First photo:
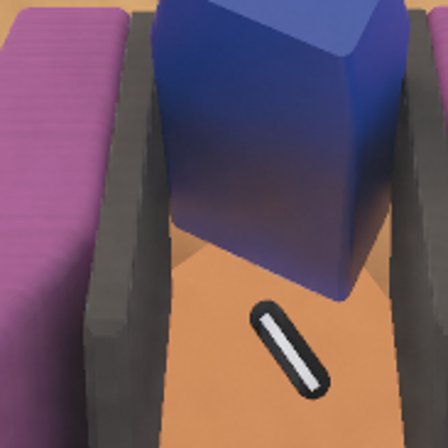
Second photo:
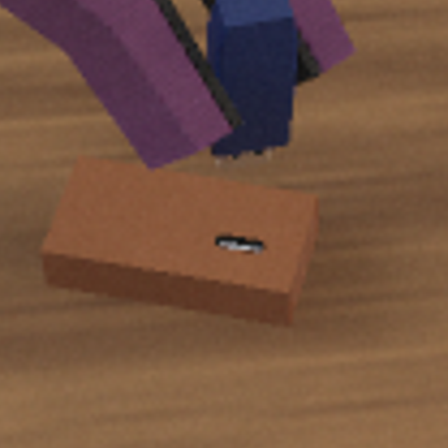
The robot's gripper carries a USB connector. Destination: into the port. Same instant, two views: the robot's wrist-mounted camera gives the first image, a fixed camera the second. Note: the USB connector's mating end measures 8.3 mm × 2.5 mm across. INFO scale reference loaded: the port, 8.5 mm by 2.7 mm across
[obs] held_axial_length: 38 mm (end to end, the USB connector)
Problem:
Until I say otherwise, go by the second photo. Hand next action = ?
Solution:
Tilt the USB connector's upper end 4° left and 5° away from the camera, pivoting on its lower end. Twist it 28° clockwise, as seen from its upper end. Shift the USB connector 1 mm left. Then slide it straight in.

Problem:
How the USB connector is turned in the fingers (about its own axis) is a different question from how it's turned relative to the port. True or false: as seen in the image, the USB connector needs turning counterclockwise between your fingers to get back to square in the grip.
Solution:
True

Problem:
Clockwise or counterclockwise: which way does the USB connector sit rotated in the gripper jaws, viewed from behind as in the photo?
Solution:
Clockwise

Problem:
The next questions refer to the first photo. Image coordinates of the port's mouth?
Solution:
(289, 349)

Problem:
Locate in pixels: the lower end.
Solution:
(280, 259)

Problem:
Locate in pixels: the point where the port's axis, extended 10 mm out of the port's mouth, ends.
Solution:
(290, 316)

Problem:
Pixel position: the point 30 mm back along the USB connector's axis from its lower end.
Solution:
(280, 45)

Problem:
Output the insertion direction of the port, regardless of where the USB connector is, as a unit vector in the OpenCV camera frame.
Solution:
[0.02, 0.51, 0.86]

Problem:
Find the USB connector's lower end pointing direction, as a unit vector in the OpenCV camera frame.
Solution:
[0.02, 0.60, 0.80]

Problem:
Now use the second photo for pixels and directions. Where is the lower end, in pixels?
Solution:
(244, 161)

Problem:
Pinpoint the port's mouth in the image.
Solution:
(239, 243)

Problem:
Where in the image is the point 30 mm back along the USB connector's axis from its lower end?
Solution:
(252, 40)

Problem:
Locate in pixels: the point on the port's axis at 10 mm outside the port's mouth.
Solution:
(238, 203)

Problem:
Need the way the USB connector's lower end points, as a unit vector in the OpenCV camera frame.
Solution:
[-0.11, 0.61, 0.79]

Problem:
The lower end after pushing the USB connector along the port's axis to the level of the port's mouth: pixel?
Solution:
(248, 245)

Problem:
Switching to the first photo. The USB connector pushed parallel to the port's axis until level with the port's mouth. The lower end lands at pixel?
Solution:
(279, 333)
